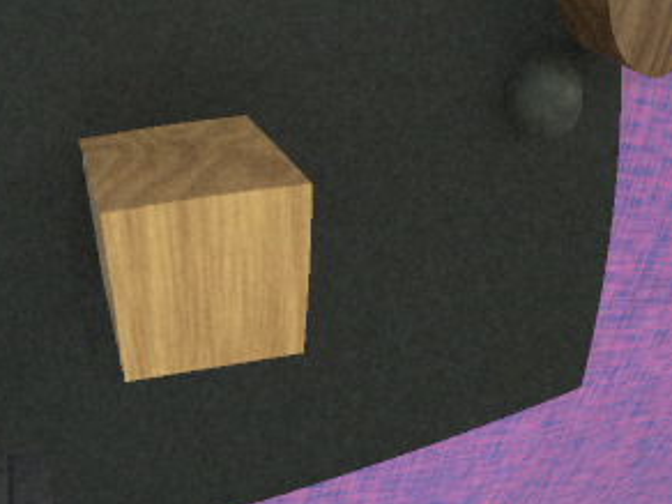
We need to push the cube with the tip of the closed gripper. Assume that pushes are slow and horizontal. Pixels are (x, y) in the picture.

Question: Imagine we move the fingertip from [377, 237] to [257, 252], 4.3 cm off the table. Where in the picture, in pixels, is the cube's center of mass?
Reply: [191, 240]

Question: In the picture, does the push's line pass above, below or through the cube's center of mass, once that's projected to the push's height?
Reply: Through it

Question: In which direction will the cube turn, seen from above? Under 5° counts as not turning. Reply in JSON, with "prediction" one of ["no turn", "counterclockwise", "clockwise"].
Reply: {"prediction": "no turn"}
